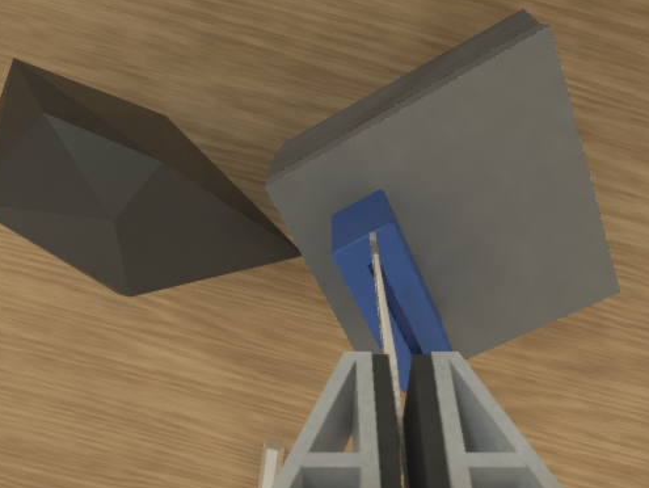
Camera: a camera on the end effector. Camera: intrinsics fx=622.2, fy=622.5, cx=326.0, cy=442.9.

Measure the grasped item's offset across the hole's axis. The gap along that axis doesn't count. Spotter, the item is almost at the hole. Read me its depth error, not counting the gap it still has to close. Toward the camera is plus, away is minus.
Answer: +9 mm

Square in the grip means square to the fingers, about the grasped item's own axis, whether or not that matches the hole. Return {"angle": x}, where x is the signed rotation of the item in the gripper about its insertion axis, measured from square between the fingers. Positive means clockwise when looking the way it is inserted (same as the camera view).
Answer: {"angle": -9}

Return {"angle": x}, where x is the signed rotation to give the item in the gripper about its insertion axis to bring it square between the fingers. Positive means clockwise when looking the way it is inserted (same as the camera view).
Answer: {"angle": 9}

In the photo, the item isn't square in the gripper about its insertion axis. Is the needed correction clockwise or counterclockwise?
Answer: Clockwise

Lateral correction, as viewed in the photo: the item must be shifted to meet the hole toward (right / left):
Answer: Right

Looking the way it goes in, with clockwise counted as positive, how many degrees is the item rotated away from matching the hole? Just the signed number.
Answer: +19

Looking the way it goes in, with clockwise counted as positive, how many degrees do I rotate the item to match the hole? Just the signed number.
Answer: -19
